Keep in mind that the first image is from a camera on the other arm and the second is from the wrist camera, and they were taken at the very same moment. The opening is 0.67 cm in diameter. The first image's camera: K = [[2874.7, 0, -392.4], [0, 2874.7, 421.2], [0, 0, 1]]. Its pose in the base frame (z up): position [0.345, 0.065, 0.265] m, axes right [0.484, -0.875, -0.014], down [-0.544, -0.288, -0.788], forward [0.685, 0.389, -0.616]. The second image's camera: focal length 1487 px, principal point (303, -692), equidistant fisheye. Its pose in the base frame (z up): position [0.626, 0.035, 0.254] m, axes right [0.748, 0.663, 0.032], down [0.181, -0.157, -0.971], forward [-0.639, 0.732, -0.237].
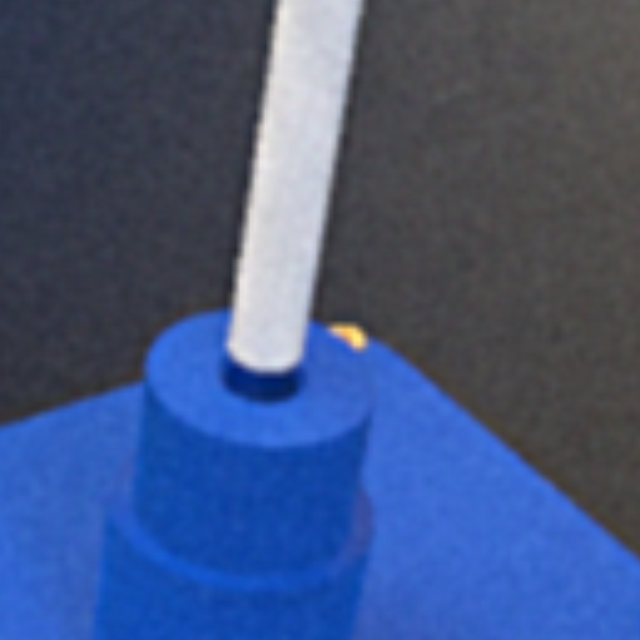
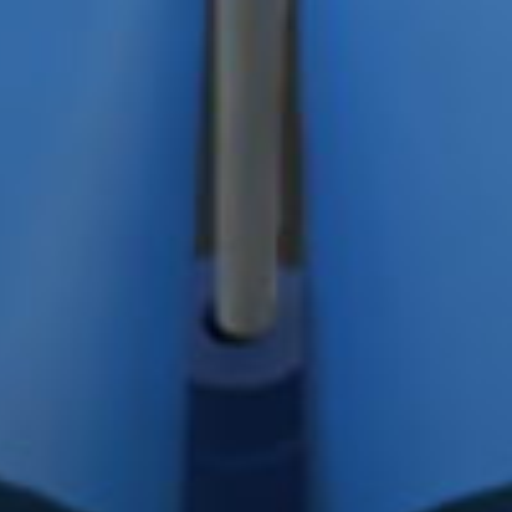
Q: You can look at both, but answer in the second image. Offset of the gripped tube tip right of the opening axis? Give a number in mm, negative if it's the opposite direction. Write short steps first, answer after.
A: Tip at (246, 314), opening at (233, 318)
Gap along the axis ≈ 1.8 mm
Pushed straight in, it lands at (245, 324)
Its miss has a component of 12.7 px right
Scale that way ≈ 8.91 px/mm
Offset = 12.7 / 8.91 = 1.4 mm
So: 1.4
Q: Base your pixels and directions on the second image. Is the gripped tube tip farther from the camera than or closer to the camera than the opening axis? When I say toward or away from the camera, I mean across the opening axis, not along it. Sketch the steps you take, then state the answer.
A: The second image: tip at (246, 314), opening at (233, 318)
The first image: tip at (265, 348), opening at (261, 375)
Let g be the gap along the axis, d the offset away from the second image's camera, and s the offset to the right in the second image
s ≈ 1.4 mm
In the second image it looks 0.5 mm out along the axis: 0.61 g + 0.8 d - 0.01 s = 0.5
In the first image it looks 2.4 mm out along the axis: 0.81 g - 0.29 d + 0.52 s = 2.4
Solving: g = 1.8 mm, d = -0.7 mm
So: Closer
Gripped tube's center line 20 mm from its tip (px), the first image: (295, 159)
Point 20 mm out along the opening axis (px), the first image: (291, 187)
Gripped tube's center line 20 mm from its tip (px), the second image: (247, 204)
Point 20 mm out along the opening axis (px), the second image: (234, 209)
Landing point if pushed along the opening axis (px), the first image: (262, 365)
